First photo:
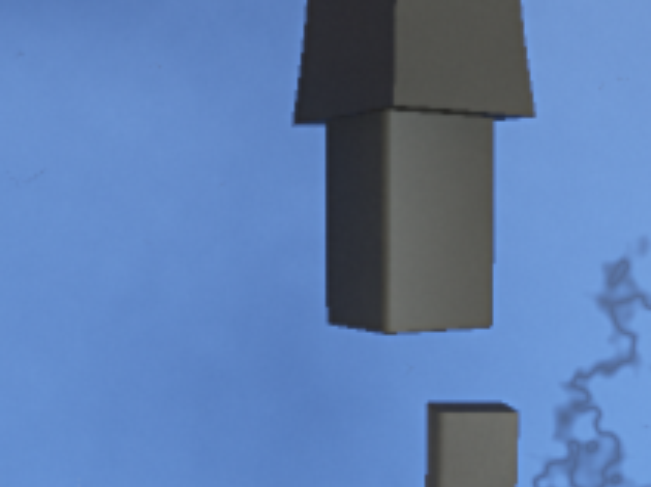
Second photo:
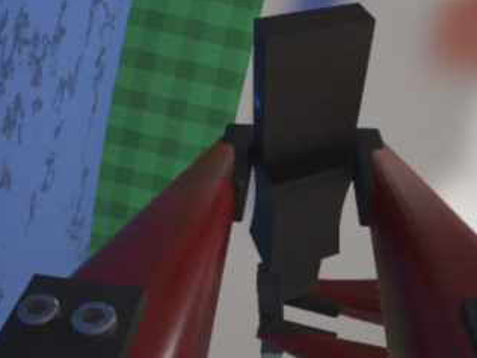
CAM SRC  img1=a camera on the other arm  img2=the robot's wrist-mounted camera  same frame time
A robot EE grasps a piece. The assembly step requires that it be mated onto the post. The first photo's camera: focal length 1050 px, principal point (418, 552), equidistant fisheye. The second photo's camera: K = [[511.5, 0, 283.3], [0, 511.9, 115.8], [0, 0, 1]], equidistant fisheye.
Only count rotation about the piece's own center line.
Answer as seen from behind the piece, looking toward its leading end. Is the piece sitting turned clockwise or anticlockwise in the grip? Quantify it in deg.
24° anticlockwise
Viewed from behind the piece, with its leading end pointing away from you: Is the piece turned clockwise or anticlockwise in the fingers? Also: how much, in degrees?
24° anticlockwise
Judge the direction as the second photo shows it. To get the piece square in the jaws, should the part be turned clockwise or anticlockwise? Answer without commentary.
Clockwise
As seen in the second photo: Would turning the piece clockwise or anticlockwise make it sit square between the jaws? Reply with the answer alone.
Clockwise
